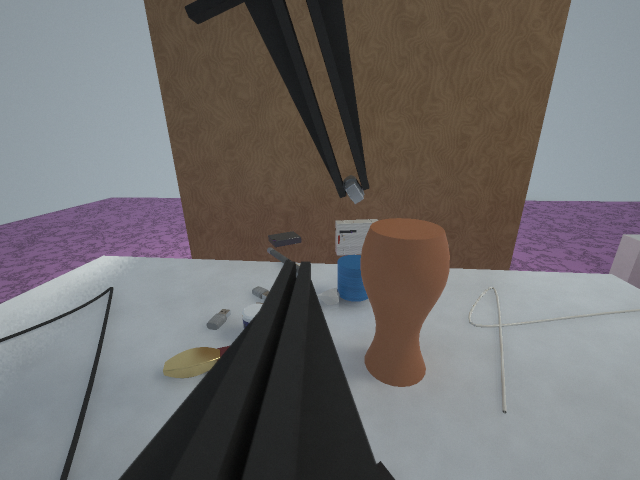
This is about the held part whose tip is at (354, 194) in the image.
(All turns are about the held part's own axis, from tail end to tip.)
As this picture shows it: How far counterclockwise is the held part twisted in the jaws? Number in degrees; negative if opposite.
15

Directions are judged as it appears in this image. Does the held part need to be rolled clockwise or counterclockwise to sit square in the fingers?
clockwise

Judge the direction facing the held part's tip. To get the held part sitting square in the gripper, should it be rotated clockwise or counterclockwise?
clockwise
